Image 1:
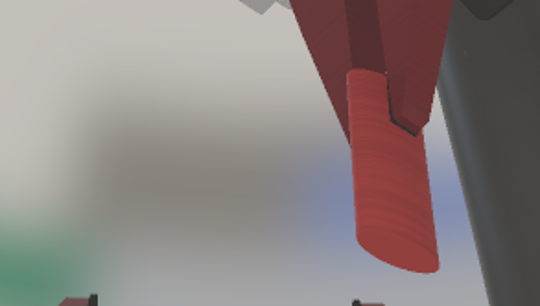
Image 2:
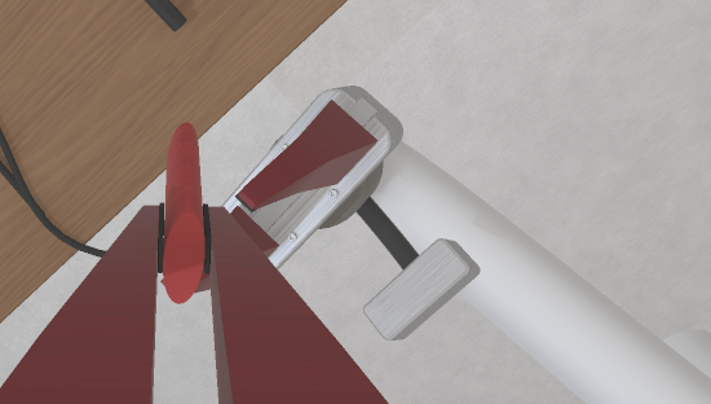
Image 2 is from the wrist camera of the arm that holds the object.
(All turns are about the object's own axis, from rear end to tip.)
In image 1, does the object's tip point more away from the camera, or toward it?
Toward
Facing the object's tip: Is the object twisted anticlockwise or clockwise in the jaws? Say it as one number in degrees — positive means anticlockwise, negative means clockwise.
4
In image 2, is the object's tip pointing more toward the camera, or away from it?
Away
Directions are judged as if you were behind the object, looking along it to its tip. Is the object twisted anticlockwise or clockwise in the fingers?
Clockwise
